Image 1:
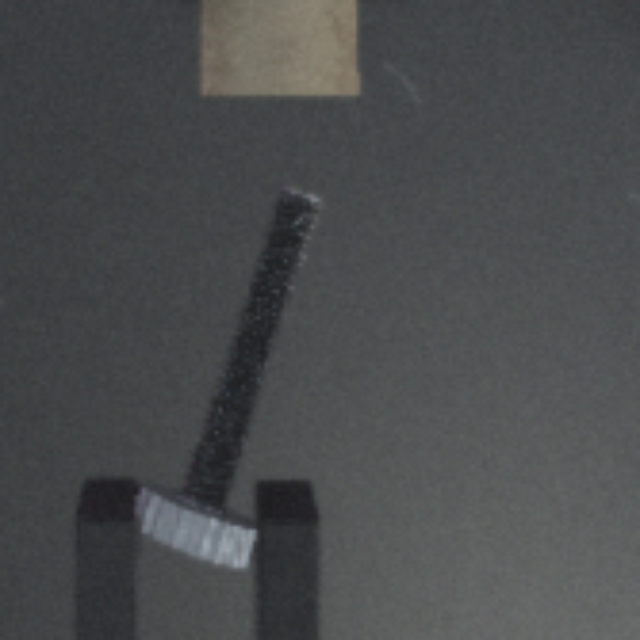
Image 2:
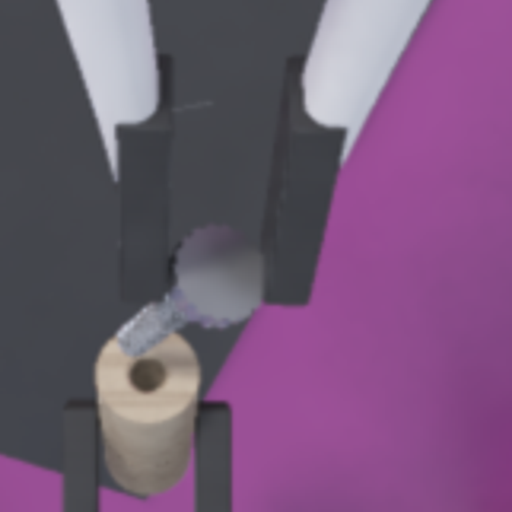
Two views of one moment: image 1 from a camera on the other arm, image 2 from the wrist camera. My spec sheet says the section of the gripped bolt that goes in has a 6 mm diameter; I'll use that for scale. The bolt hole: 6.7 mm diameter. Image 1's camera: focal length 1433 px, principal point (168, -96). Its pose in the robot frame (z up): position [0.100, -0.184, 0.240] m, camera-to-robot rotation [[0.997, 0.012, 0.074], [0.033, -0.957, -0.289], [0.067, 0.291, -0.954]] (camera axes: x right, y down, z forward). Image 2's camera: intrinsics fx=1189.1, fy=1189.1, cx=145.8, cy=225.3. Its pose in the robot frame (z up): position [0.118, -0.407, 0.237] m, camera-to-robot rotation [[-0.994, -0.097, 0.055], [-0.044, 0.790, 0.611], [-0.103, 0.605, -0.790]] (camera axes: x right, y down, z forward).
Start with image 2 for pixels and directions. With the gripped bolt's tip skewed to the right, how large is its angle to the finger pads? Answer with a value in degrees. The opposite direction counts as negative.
-19

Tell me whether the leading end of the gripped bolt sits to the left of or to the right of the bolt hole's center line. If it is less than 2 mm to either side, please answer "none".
left

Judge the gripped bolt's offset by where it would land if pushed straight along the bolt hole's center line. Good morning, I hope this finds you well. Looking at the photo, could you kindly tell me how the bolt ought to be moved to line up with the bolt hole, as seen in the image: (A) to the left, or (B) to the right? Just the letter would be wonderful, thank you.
B

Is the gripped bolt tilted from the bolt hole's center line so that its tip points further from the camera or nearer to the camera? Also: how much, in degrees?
8° further

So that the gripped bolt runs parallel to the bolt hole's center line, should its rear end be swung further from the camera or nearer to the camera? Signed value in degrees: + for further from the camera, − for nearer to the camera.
8

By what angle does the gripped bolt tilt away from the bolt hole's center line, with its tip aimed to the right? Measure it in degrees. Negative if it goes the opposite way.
-19

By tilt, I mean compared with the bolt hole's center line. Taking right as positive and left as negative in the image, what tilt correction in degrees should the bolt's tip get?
19°

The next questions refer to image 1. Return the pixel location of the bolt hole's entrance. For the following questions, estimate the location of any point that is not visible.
(279, 95)

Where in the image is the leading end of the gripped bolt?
(301, 192)

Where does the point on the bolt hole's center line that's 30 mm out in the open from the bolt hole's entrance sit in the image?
(281, 354)

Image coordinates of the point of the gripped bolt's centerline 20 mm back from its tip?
(248, 358)

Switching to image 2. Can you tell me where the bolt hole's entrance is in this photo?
(147, 373)

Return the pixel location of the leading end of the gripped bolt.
(132, 341)

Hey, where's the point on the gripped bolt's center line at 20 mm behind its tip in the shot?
(172, 310)

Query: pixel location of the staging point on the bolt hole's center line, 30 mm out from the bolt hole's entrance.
(147, 305)

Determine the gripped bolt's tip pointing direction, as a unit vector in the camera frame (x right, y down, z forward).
[-0.32, 0.32, 0.89]

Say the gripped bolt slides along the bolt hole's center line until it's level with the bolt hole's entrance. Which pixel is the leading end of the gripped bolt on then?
(133, 365)

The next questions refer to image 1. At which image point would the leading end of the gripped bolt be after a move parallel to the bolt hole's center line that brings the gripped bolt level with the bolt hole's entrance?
(300, 95)

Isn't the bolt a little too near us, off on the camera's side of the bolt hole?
No

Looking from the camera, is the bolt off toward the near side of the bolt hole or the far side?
Far side
